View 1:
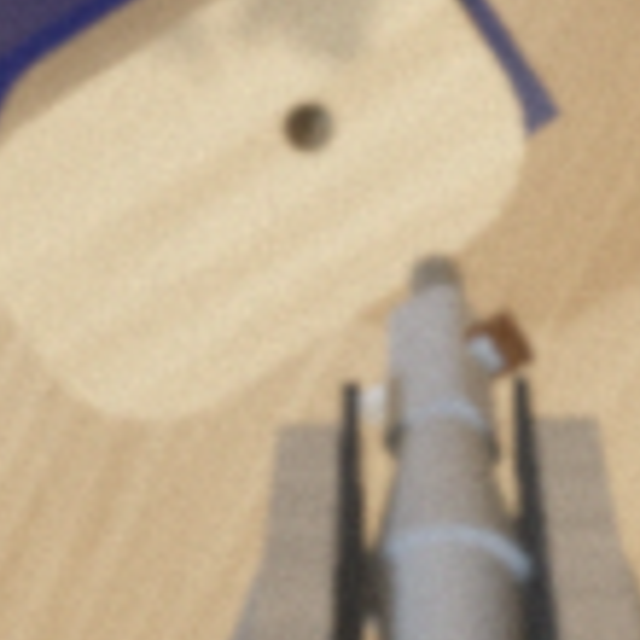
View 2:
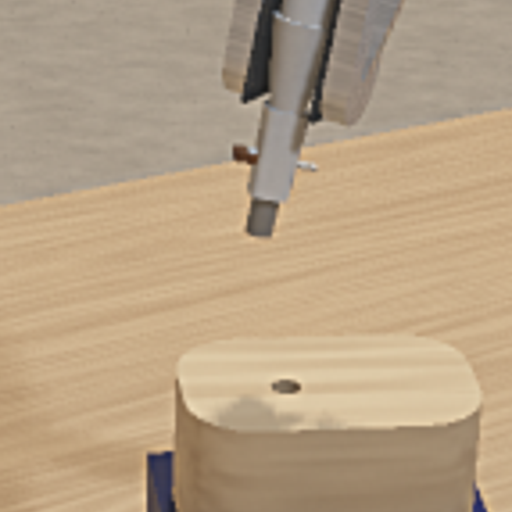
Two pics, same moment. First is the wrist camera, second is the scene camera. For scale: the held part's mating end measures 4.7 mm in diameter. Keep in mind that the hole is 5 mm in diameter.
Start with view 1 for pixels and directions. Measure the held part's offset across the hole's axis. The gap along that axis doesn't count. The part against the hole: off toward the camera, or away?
away

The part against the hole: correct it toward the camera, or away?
toward the camera

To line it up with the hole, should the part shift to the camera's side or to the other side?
the camera's side

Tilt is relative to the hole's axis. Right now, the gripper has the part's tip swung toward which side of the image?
Right

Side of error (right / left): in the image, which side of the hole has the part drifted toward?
Right

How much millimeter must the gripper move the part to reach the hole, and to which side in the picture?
7 mm to the left

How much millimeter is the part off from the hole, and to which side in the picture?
7 mm to the right

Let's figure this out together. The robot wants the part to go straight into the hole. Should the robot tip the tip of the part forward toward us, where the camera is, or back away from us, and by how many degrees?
Back away from us, 10 degrees.

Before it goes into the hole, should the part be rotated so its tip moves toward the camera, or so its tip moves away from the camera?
It should be rotated so its tip moves away from the camera.
